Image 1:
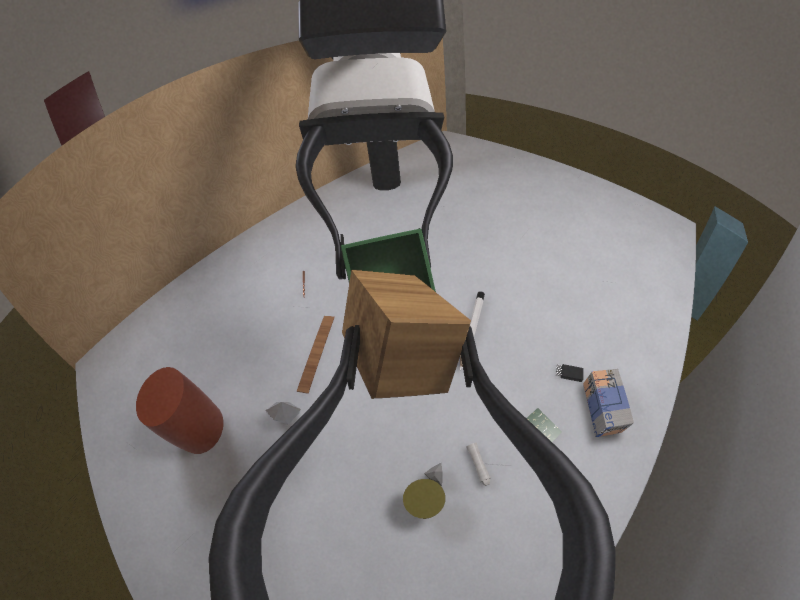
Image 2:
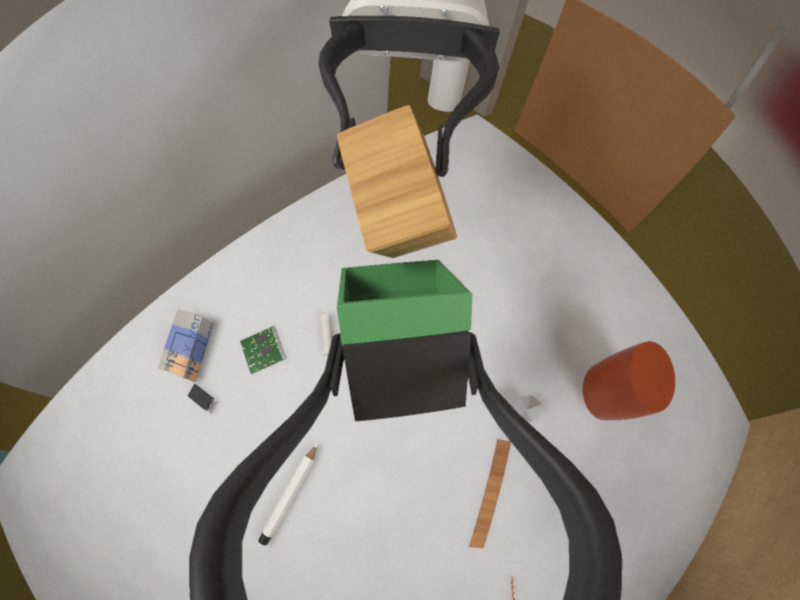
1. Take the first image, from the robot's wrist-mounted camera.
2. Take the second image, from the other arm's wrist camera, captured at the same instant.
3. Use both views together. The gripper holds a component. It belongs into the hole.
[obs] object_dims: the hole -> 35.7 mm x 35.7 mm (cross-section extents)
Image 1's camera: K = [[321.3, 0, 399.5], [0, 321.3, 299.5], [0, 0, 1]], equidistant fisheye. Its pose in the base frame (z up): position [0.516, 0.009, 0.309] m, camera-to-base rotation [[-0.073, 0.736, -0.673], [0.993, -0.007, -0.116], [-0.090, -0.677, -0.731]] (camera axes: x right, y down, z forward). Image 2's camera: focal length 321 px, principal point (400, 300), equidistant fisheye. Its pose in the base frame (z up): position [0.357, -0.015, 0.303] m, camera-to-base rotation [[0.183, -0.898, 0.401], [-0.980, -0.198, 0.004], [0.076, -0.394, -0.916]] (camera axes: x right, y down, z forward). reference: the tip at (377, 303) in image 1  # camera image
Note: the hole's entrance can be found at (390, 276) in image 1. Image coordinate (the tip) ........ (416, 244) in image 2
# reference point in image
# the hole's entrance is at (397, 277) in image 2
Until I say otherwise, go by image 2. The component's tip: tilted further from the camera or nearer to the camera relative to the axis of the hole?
nearer
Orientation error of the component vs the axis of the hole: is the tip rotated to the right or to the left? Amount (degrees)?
right, 13 deg
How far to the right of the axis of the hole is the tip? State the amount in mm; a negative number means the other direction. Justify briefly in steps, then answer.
Tip at (416, 244), hole at (397, 277)
Gap along the axis ≈ 8.6 mm
Pushed straight in, it lands at (417, 267)
Its miss has a component of 20.9 px to the right
Scale that way ≈ 2.81 px/mm
Offset = 20.9 / 2.81 = 7.4 mm
Final answer: 7.4
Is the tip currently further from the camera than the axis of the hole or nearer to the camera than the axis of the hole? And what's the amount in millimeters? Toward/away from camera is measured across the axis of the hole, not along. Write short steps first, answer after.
Tip at (416, 244), hole at (397, 277)
Gap along the axis ≈ 8.6 mm
Pushed straight in, it lands at (417, 267)
Its miss has a component of 9.7 px further from the camera
Scale that way ≈ 0.83 px/mm
Offset = 9.7 / 0.83 = 11.7 mm
Final answer: further, 11.7 mm
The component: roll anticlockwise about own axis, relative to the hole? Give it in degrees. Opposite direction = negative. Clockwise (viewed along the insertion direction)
-20
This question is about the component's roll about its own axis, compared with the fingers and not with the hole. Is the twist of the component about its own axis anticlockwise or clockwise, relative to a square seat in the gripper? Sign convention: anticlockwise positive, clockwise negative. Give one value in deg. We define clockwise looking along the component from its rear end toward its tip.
-14
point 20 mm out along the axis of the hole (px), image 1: (394, 274)
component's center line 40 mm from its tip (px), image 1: (412, 348)
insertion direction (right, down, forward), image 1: [-0.12, -0.02, 0.99]
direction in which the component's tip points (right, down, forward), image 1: [-0.35, -0.37, 0.86]
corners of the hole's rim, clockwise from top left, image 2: (345, 268), (435, 260), (464, 290), (343, 302)
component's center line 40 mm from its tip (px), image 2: (388, 150)
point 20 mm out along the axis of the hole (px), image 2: (394, 219)
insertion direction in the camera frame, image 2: [0.05, 0.93, 0.37]
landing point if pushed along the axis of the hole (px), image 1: (376, 302)
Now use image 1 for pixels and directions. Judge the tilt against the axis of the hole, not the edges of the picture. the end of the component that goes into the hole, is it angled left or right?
left
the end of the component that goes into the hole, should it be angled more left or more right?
right
